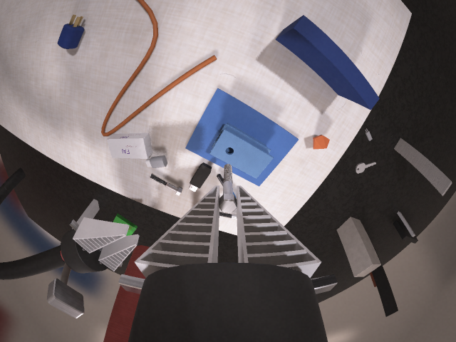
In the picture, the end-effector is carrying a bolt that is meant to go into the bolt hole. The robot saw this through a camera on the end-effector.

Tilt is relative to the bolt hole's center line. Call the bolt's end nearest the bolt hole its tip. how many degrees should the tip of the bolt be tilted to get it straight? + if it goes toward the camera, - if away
+3°

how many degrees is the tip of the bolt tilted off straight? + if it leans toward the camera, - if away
-3°

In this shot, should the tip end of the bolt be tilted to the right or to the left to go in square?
It should be tilted to the right.

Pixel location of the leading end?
(227, 167)

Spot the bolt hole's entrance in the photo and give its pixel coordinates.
(229, 151)

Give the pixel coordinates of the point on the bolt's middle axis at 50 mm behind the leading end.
(227, 200)

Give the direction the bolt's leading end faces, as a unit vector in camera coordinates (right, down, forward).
[0.00, -0.51, 0.86]

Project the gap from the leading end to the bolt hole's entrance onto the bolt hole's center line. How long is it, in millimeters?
33 mm

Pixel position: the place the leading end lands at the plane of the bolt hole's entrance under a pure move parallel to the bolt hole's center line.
(229, 151)
